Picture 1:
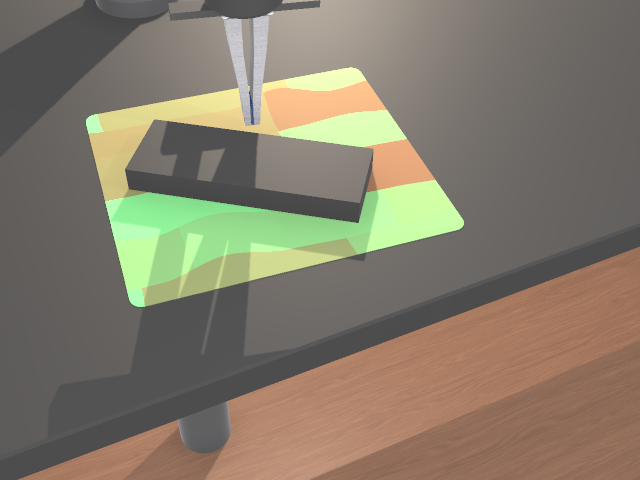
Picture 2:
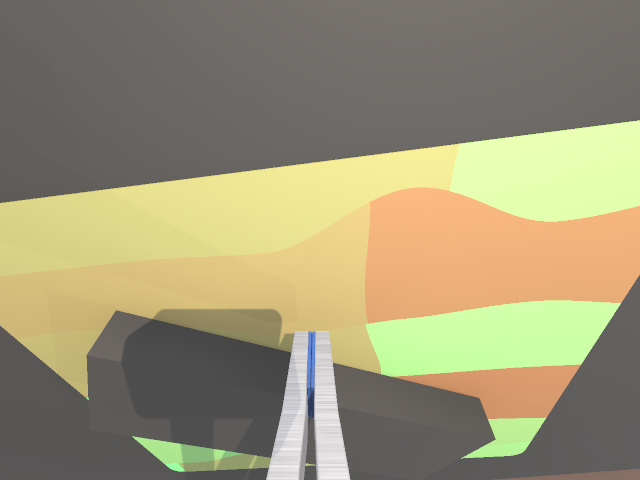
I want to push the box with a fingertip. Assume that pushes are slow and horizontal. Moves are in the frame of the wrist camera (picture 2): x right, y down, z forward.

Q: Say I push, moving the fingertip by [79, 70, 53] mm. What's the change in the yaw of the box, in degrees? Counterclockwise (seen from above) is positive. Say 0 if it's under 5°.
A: -14

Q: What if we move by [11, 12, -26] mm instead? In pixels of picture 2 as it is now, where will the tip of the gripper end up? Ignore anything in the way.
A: [346, 417]

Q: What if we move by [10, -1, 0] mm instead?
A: [338, 346]

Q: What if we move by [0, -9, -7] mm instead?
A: [311, 329]

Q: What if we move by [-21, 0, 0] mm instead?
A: [258, 348]

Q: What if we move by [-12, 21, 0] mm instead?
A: [281, 402]
